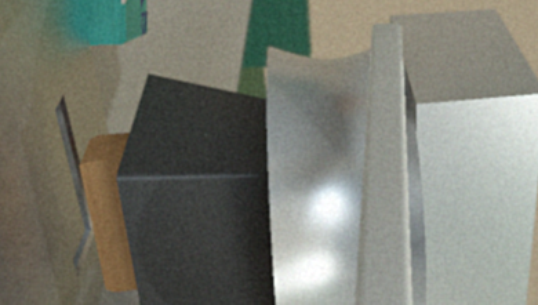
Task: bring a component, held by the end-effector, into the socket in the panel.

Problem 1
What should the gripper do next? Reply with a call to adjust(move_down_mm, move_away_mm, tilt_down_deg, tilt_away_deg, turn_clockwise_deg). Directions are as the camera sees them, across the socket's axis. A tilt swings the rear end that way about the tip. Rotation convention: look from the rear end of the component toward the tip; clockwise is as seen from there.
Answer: adjust(-5.2, 2.4, 3, -3, -4)
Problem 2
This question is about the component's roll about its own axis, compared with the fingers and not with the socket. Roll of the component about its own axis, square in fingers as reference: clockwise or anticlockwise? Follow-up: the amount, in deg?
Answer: clockwise, 4 degrees
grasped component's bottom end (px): x=97, y=215
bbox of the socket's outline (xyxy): [42, 99, 94, 272]
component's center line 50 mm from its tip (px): x=371, y=189
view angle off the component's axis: 75 degrees
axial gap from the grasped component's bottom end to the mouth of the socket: 6.1 mm
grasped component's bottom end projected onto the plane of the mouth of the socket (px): x=63, y=217
